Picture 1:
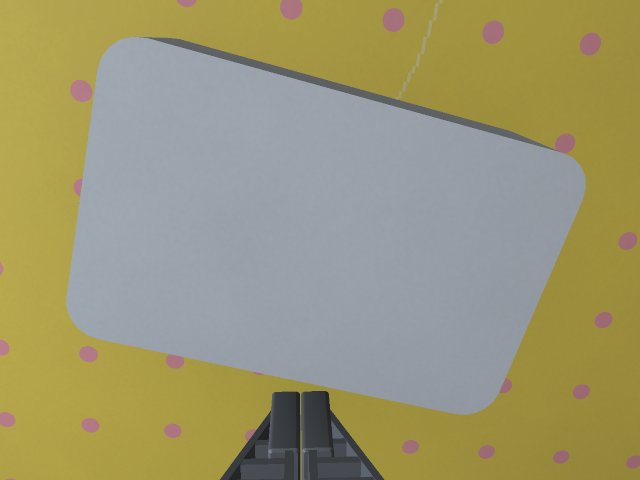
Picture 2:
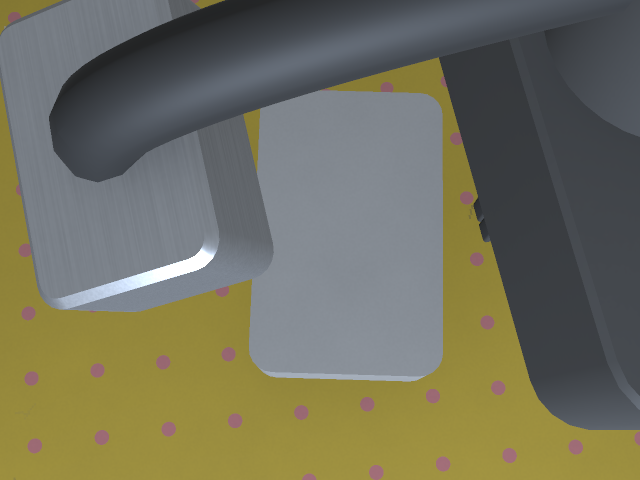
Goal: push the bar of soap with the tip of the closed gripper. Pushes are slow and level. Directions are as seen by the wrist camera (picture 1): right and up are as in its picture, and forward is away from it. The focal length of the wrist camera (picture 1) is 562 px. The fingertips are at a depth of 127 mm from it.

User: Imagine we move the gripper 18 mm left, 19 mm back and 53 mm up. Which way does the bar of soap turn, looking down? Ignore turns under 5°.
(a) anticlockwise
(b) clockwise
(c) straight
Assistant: b

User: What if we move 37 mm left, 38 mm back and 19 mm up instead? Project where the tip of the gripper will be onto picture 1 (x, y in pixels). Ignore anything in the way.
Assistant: (61, 376)
